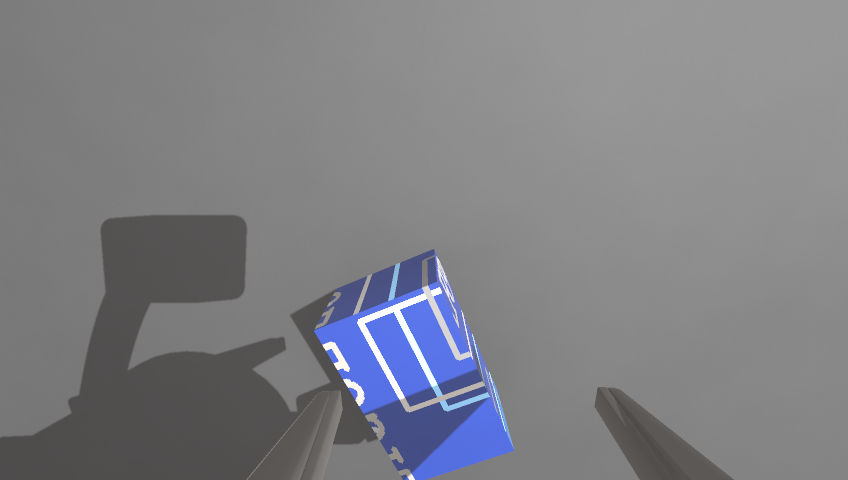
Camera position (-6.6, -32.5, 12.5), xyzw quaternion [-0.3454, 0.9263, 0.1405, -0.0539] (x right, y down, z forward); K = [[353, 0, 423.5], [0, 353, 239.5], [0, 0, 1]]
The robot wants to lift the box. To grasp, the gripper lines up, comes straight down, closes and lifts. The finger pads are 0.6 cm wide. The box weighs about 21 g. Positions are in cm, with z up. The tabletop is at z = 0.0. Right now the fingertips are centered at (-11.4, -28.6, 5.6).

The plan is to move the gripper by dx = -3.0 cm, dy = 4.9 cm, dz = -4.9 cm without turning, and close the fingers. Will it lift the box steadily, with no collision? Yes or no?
No

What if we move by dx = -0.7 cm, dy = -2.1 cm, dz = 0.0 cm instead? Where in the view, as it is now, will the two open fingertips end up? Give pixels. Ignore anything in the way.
(422, 356) and (686, 353)

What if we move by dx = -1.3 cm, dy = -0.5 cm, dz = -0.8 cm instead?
(401, 390) and (629, 388)

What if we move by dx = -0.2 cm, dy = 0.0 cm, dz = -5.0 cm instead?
(375, 305) and (536, 303)
